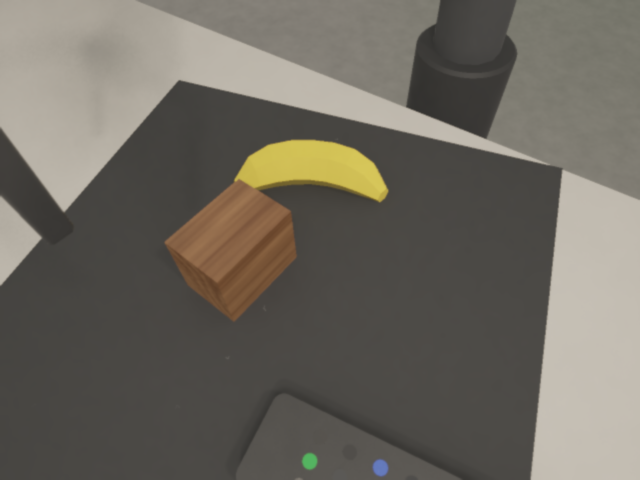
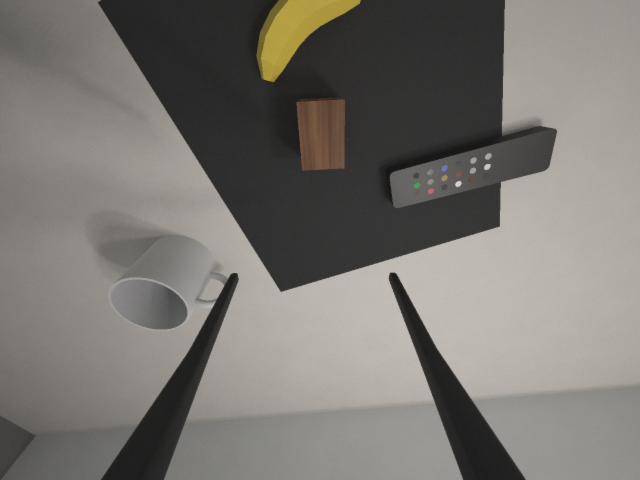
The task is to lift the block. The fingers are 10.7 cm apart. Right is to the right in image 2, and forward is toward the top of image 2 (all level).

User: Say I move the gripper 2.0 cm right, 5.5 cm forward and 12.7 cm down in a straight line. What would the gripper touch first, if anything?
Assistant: Nothing
